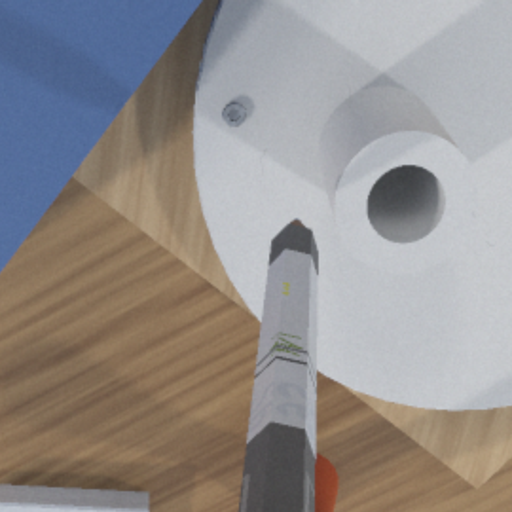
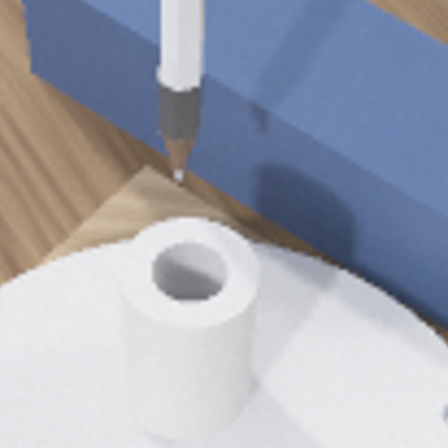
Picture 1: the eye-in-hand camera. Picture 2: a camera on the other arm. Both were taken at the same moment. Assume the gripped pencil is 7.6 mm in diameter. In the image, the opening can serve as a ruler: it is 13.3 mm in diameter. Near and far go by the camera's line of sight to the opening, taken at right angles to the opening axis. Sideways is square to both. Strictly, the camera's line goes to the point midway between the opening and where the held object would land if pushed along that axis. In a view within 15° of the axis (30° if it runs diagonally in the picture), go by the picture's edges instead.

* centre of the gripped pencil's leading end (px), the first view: (296, 220)
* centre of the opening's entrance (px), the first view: (406, 204)
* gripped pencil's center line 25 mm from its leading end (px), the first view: (293, 274)
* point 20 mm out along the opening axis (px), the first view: (425, 244)
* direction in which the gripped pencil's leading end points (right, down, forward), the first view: [0.05, -0.54, 0.84]
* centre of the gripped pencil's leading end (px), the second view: (178, 180)
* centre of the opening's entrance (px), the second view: (189, 272)
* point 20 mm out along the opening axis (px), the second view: (193, 197)
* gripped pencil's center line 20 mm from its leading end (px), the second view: (180, 95)
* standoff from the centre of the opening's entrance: 2.7 mm
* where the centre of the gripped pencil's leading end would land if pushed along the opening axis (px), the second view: (178, 190)
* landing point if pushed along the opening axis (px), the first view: (295, 215)
